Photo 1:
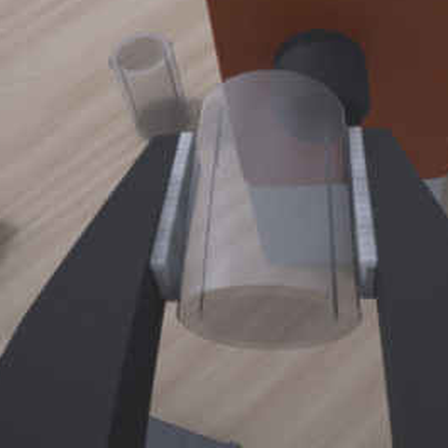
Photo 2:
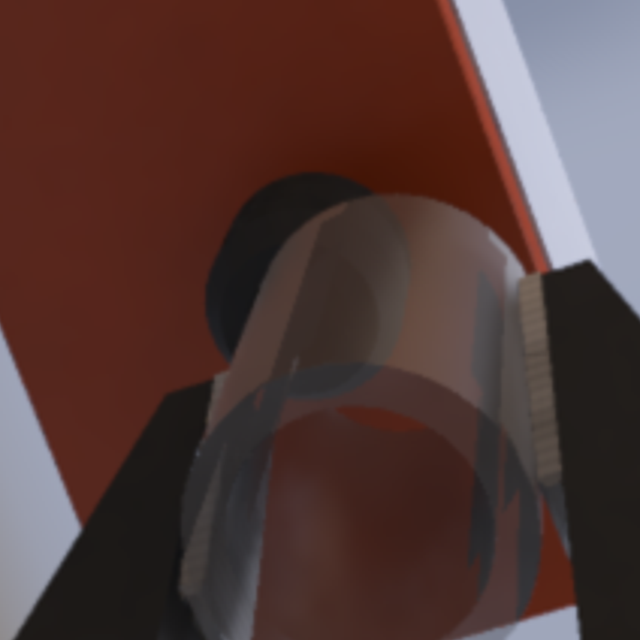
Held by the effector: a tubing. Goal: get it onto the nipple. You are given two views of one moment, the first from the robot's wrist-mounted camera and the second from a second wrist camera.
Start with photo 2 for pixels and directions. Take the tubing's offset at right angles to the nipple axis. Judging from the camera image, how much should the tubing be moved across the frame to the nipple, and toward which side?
7.3 mm toward the left
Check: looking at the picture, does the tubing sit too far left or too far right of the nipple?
Too far right
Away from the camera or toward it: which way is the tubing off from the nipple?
toward
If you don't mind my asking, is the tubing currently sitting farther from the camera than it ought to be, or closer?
closer
